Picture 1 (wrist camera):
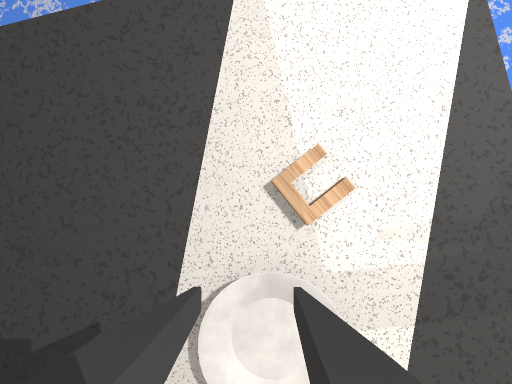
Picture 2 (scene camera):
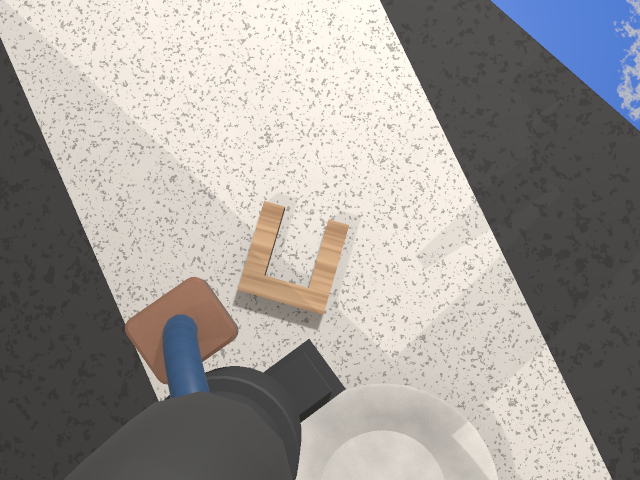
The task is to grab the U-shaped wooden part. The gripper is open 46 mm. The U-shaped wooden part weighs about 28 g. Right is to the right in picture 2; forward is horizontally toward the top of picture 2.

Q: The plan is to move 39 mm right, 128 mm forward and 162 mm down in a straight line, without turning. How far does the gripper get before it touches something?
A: All the way
